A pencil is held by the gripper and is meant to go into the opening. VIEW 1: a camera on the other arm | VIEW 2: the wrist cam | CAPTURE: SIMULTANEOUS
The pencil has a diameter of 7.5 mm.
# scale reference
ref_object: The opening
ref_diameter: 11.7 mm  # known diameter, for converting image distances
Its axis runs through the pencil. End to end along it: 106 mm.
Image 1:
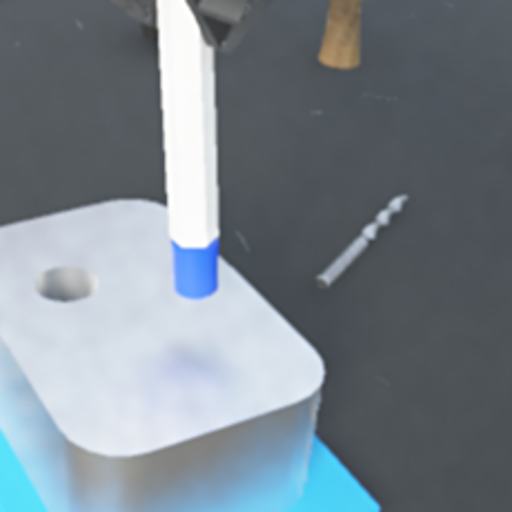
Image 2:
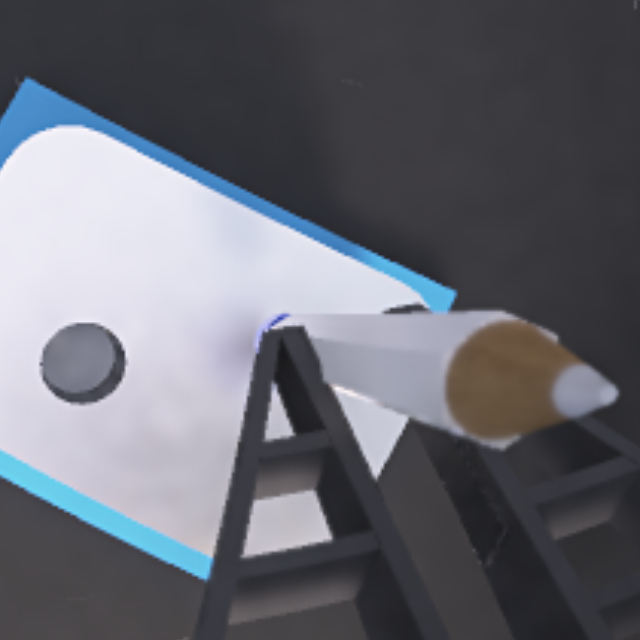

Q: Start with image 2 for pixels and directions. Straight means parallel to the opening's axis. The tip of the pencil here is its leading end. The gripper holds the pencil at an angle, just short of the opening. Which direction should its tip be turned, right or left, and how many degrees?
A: Left, 5 degrees

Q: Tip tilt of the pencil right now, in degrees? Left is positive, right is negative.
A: -5°
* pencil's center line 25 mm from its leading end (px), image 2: (310, 346)
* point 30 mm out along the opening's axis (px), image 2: (93, 374)
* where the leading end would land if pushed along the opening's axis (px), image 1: (194, 327)
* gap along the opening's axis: 7.4 mm
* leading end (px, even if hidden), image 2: (282, 340)
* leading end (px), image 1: (196, 291)
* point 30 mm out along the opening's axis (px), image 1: (61, 133)
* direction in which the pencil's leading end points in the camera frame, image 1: [0.05, 0.81, 0.58]
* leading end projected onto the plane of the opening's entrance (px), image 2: (270, 340)

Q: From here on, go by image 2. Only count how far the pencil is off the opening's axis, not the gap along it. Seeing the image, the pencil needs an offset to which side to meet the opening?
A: The left

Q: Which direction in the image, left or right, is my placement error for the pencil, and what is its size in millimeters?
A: Right, 26.1 mm
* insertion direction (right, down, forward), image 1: [-0.02, 0.79, 0.62]
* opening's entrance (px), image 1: (66, 283)

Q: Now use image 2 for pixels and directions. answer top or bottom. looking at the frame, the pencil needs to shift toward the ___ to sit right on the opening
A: bottom

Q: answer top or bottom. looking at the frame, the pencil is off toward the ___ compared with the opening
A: top
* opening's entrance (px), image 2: (83, 363)
